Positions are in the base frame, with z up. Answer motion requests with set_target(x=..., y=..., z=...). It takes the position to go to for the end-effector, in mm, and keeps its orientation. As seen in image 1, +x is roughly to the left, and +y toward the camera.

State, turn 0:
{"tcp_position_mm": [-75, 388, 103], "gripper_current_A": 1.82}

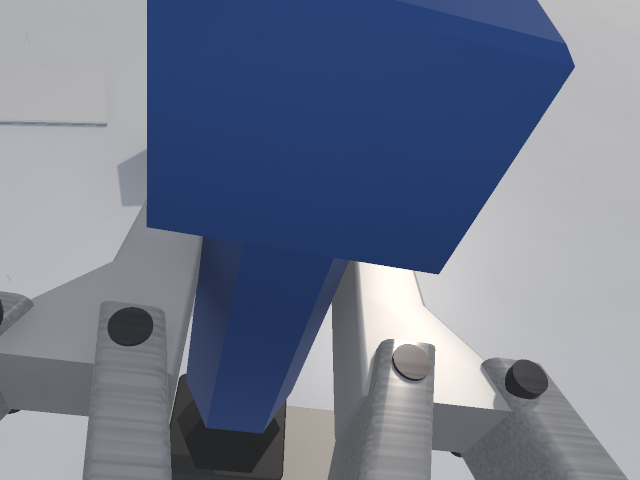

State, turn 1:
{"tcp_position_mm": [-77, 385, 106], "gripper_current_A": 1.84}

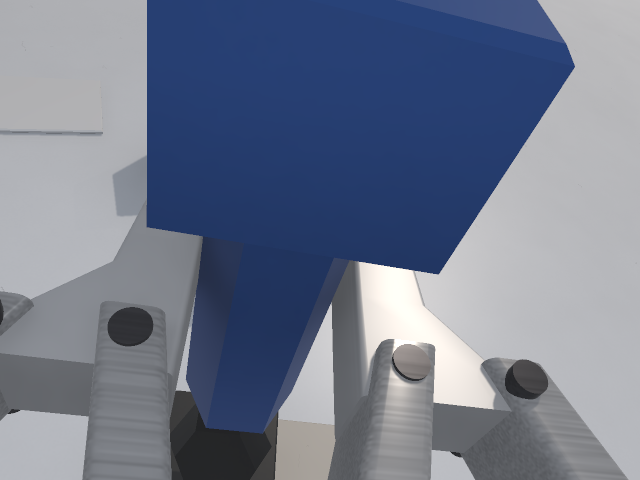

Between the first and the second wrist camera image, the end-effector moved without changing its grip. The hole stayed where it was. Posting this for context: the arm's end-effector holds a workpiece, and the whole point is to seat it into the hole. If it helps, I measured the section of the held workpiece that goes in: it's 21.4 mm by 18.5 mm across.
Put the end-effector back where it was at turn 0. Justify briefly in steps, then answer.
Now at [-77, 385, 106]
Move by [2, 3, -3]
x: -77 + 2 = -75
y: 385 + 3 = 388
z: 106 - 3 = 103
So: set_target(x=-75, y=388, z=103)
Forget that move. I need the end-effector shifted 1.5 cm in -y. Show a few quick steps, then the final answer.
Now at [-77, 385, 106]
Move by [0, -15, 0]
x: -77 + 0 = -77
y: 385 - 15 = 370
z: 106 + 0 = 106
So: set_target(x=-77, y=370, z=106)
